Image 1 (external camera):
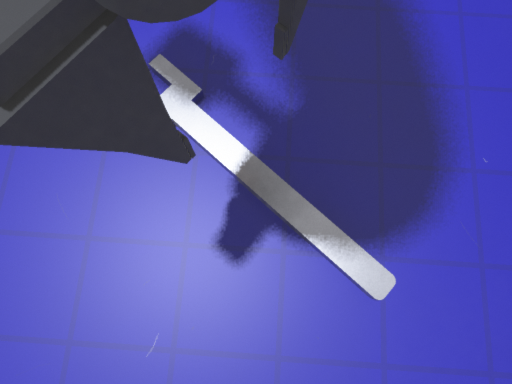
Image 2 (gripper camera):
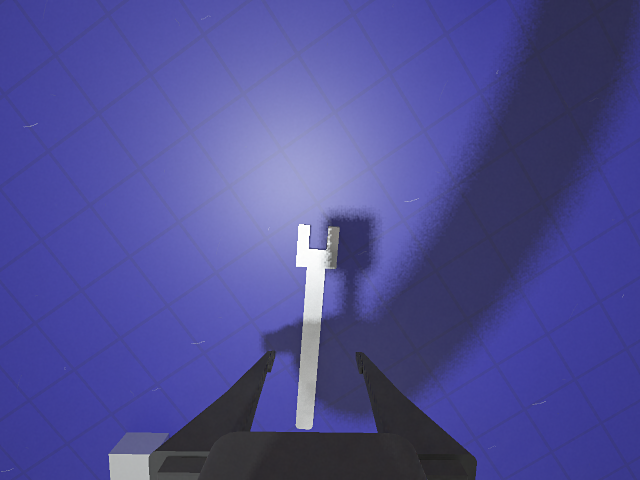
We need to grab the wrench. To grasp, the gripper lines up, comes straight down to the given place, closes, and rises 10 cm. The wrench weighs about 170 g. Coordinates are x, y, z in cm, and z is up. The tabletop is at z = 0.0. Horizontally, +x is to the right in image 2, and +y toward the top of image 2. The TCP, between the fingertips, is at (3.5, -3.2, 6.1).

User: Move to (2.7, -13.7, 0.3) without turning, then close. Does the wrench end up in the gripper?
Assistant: No
